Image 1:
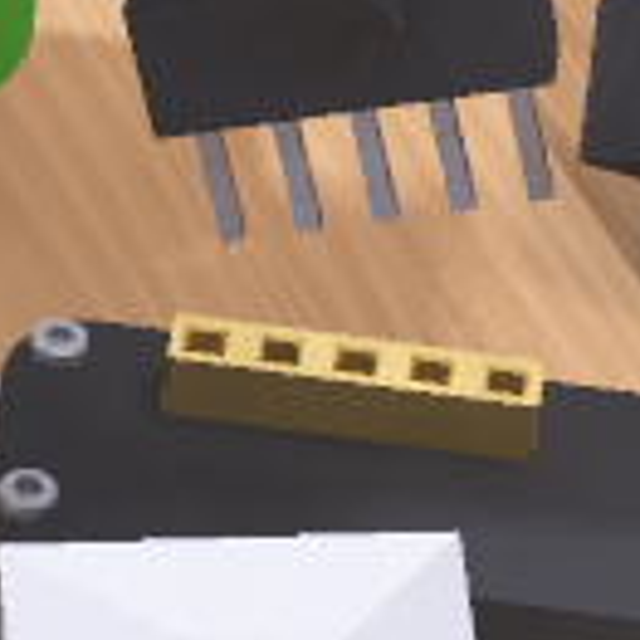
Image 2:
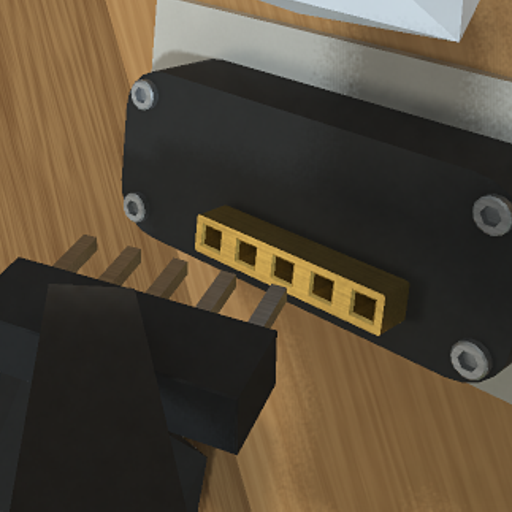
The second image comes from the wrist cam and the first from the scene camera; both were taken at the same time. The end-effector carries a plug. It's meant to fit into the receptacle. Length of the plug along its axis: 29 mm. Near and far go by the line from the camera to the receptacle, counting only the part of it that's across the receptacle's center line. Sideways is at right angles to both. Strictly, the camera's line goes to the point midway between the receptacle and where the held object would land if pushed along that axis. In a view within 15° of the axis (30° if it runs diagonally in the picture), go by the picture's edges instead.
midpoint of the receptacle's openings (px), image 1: (356, 359)
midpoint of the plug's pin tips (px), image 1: (387, 216)
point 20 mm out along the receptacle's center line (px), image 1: (373, 211)
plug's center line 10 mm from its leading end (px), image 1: (366, 129)
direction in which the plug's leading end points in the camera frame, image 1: [0.23, 0.91, 0.36]
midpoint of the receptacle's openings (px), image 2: (282, 270)
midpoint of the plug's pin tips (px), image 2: (180, 266)
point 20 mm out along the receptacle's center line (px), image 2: (208, 305)
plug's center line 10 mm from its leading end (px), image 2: (153, 300)
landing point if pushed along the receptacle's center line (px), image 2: (279, 225)
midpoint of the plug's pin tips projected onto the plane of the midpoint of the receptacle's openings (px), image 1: (364, 410)
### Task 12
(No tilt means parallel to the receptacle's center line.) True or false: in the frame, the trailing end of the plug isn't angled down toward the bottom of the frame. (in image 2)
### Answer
False
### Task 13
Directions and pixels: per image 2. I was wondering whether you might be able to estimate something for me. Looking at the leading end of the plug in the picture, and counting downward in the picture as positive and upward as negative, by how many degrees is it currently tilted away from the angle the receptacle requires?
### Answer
-18°
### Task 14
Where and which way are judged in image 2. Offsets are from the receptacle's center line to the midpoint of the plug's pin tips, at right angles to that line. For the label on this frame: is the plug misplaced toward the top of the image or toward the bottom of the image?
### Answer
Top
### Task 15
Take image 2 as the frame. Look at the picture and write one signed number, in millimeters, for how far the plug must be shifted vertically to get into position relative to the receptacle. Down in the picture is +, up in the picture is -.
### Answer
+7 mm
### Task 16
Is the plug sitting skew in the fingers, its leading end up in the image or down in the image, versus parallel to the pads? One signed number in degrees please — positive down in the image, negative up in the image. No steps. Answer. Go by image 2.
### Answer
-9
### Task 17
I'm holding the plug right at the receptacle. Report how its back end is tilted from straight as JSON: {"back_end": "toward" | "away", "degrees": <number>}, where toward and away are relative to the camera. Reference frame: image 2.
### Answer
{"back_end": "toward", "degrees": 9}
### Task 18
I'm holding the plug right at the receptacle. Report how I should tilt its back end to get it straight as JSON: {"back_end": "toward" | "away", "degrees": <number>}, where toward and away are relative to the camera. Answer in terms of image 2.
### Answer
{"back_end": "away", "degrees": 9}
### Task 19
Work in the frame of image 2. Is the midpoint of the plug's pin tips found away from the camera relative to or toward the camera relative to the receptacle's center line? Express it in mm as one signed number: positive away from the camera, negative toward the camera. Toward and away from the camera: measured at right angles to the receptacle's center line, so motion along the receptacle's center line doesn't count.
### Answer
-4
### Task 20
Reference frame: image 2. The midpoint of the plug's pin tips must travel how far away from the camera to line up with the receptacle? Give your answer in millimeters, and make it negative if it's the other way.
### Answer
4
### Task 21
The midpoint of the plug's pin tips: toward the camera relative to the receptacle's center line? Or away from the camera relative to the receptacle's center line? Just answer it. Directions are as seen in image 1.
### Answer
toward
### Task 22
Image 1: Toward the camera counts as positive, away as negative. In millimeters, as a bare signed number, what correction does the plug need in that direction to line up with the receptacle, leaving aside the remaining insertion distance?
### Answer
-8
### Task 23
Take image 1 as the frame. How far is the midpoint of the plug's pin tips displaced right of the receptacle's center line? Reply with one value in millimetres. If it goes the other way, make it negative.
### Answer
1
